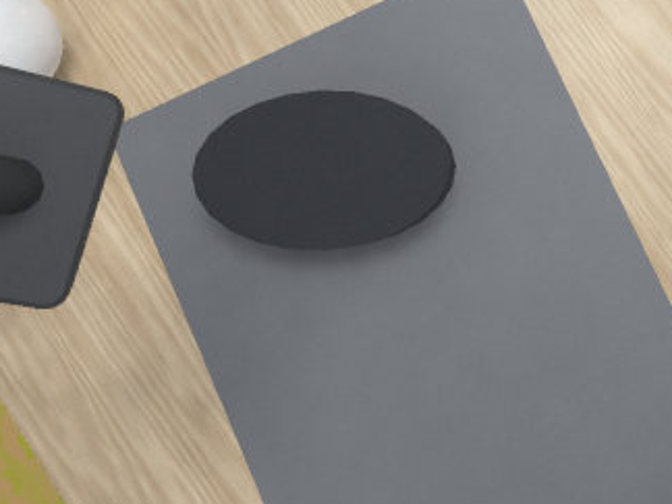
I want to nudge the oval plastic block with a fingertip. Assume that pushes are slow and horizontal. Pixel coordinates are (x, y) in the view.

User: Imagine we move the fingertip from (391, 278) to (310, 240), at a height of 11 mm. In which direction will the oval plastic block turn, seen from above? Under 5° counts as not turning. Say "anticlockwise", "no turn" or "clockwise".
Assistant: clockwise

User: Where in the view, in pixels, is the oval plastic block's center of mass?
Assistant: (327, 170)

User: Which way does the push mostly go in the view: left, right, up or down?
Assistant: left
